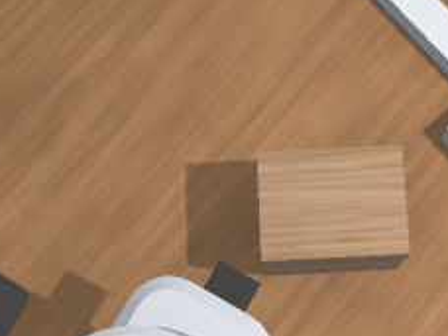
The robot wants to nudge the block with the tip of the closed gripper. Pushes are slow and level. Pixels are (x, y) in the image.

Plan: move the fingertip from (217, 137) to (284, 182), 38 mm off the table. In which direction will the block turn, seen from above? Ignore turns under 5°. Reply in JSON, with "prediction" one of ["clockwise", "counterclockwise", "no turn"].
{"prediction": "no turn"}
